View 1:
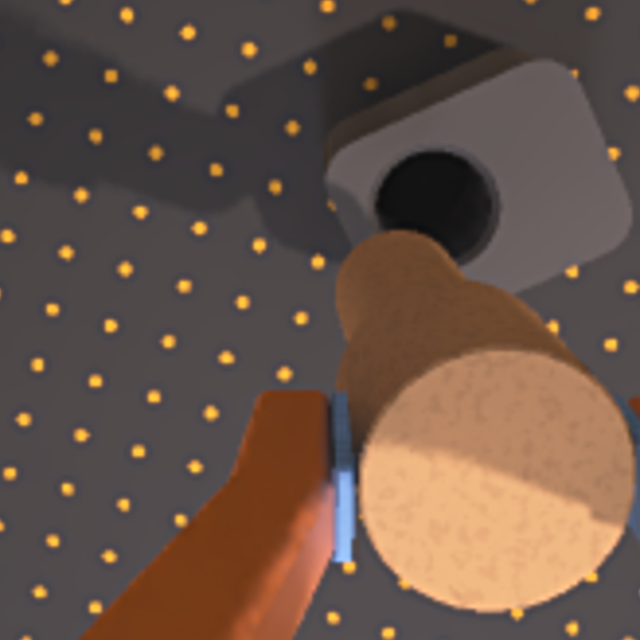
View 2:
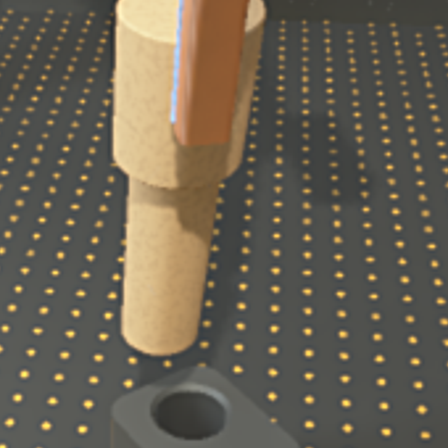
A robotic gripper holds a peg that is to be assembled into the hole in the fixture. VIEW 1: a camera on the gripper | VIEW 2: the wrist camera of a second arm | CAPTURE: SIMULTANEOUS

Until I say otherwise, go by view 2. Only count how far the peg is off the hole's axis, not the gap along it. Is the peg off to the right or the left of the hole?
It's off to the left.

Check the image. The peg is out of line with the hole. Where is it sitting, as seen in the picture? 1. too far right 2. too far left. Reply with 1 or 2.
2

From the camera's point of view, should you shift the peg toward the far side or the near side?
The near side

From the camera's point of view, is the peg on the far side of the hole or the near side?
The far side

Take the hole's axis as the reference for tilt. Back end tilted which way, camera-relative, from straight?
Toward the camera.

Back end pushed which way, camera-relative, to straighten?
Away from the camera.

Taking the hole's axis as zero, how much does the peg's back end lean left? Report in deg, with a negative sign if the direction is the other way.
-1

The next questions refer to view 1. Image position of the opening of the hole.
x=434, y=209

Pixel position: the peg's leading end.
x=396, y=289

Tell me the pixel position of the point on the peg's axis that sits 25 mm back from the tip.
x=415, y=325

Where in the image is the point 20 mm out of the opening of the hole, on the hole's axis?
x=444, y=228

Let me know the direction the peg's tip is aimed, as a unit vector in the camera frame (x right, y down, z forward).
[-0.03, -0.18, 0.98]

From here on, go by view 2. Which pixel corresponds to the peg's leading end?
x=159, y=333

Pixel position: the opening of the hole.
x=191, y=411

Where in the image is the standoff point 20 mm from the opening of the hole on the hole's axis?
x=197, y=363

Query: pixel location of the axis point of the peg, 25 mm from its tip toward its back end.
x=166, y=265

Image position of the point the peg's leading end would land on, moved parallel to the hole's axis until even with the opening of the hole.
x=154, y=395

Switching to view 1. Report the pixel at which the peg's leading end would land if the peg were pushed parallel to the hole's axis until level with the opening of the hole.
x=387, y=258

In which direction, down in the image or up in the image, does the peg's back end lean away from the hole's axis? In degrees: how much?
0 degrees
